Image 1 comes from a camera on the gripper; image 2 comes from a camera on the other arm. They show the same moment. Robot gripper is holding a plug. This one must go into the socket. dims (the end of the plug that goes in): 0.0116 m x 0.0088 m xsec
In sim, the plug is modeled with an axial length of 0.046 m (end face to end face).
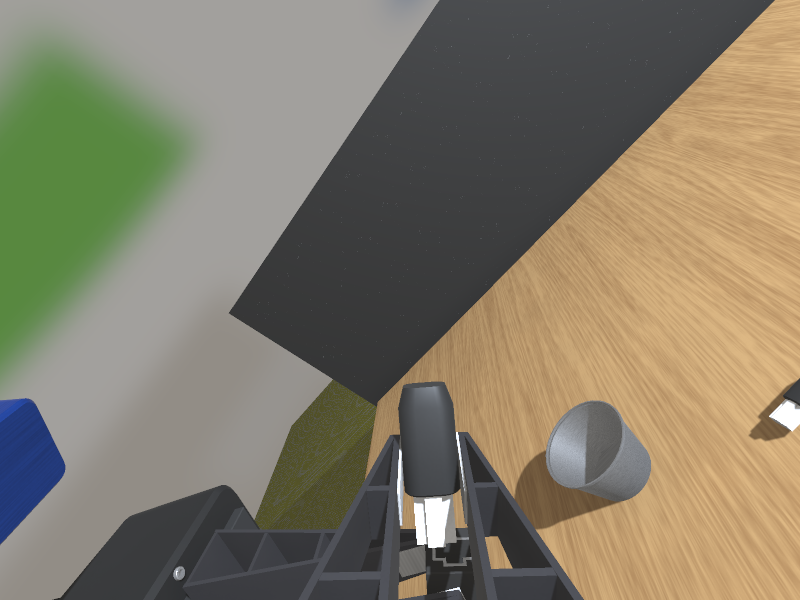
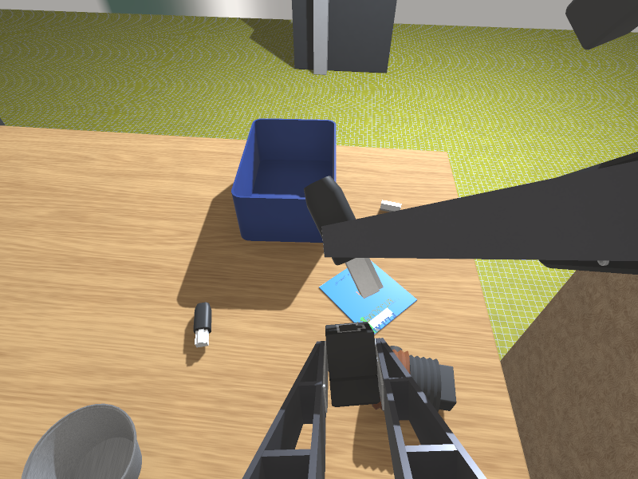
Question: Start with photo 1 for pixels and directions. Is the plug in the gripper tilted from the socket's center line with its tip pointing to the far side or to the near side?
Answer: near side
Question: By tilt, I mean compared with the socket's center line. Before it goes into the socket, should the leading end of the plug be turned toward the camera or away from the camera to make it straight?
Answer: away
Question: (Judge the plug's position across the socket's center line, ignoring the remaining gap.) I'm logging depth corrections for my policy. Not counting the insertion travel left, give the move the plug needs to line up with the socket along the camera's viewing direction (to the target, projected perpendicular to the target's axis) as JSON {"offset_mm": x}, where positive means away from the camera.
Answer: {"offset_mm": 9.3}
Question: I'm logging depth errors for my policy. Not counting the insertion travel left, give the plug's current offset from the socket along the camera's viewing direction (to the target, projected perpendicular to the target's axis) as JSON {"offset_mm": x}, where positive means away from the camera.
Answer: {"offset_mm": -9.3}
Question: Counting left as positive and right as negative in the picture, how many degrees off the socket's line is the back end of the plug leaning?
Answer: 2°
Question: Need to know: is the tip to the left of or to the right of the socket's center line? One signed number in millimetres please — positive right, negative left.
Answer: -5.1
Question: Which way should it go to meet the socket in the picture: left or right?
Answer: Right
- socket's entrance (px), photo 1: (453,548)
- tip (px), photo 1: (436,538)
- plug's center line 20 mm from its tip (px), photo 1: (431,471)
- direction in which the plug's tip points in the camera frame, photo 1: [0.08, 1.00, -0.05]
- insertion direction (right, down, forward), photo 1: [0.06, 0.95, 0.31]
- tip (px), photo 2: (369,292)
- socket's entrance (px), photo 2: (348,327)
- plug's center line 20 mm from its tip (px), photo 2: (346,245)
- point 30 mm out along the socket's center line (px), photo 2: (341,252)
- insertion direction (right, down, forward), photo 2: [0.09, 1.00, -0.03]
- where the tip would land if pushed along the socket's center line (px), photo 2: (372,328)
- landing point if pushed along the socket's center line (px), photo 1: (438,573)
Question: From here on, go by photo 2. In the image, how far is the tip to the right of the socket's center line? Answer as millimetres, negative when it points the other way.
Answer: 9.5
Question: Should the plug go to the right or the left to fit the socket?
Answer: It should go to the left.
